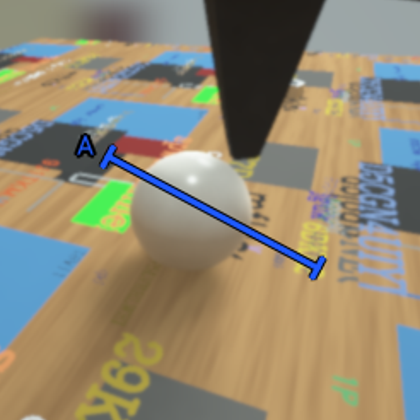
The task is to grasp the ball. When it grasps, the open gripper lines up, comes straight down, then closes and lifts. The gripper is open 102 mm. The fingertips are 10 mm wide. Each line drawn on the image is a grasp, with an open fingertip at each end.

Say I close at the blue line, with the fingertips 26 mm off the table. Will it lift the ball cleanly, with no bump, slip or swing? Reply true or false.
true
